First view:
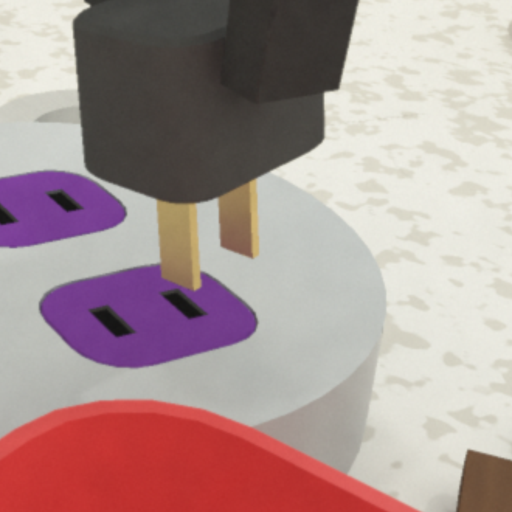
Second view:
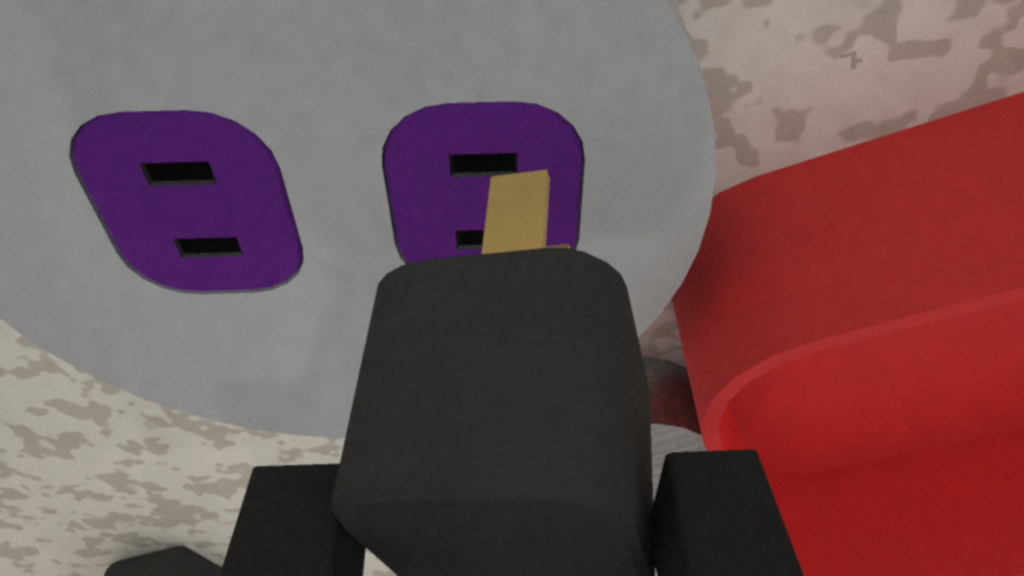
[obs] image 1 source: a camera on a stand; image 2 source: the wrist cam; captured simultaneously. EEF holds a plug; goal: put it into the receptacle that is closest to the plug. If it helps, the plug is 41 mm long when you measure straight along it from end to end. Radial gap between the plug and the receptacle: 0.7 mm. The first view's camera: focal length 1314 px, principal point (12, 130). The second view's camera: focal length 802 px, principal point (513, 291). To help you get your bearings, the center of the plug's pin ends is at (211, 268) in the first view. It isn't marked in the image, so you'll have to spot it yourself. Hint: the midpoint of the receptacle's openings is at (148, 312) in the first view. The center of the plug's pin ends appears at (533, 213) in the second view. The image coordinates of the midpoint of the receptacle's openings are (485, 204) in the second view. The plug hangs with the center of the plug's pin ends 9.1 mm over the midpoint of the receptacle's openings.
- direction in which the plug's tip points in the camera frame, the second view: [0.07, -0.81, 0.59]
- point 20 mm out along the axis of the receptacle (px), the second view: (487, 322)

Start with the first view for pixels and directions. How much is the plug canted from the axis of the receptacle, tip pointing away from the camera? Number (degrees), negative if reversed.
-1.2

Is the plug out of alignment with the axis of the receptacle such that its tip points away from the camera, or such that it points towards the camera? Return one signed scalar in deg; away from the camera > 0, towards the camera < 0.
-1.2
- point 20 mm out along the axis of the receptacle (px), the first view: (159, 193)

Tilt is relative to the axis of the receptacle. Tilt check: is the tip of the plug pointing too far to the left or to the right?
right

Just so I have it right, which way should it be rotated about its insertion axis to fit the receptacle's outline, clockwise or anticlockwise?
Clockwise

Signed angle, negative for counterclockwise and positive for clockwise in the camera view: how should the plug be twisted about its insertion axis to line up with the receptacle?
13.2°

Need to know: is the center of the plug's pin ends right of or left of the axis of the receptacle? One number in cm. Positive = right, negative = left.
0.85
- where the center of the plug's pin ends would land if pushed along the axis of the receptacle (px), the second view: (529, 163)
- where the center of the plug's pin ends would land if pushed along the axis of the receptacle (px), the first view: (204, 321)

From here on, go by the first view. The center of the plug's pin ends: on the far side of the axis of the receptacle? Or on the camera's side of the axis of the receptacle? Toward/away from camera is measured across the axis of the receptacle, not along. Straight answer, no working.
camera's side

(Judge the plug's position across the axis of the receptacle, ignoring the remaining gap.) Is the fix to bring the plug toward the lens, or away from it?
Away from the lens, 0.7 mm.
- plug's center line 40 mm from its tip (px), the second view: (506, 559)
